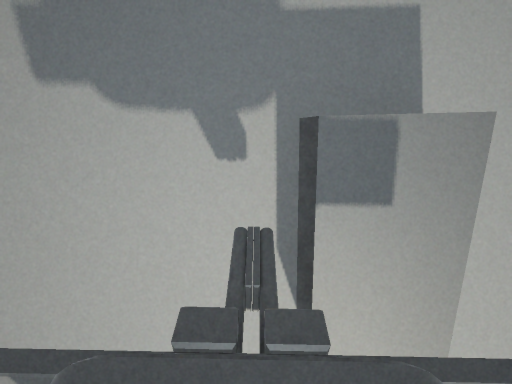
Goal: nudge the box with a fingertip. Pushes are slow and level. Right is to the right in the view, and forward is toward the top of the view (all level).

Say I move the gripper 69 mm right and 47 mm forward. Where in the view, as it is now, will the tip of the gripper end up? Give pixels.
[431, 126]

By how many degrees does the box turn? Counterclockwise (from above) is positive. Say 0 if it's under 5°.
-38

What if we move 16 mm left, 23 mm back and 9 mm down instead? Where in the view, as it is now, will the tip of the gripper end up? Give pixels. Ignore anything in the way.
[220, 274]

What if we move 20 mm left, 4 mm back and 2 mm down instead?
[209, 245]

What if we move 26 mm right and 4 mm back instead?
[314, 247]
